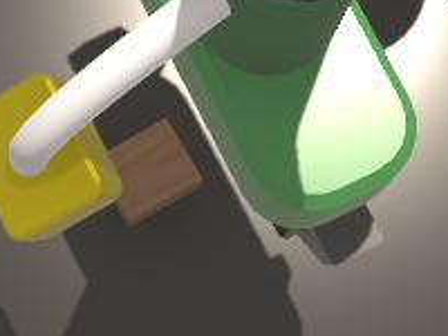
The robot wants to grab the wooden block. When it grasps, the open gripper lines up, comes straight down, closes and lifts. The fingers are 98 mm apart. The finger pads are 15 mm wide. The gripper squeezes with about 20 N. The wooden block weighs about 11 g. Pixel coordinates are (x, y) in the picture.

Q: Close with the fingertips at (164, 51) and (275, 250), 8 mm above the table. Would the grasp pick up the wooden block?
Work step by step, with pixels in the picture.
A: Way in: clear.
Between the pads: nothing. They close 6 mm to the side of it.
Answer: No
